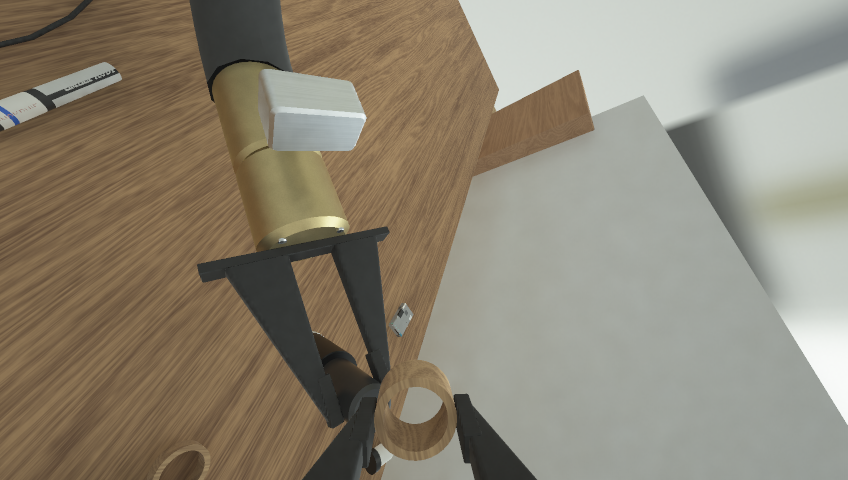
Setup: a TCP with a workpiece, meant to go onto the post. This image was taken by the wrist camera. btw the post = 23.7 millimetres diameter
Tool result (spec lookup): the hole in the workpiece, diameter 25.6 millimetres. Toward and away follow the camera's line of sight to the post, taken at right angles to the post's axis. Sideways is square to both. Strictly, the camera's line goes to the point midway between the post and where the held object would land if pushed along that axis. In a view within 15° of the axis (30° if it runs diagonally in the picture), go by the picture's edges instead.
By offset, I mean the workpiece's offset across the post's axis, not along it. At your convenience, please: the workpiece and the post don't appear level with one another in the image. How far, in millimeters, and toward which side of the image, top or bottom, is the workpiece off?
Toward the top, 16 mm
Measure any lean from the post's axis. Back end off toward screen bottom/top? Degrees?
Toward screen bottom, 28°
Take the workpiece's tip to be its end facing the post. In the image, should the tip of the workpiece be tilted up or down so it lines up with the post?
down
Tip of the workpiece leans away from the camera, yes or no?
Yes
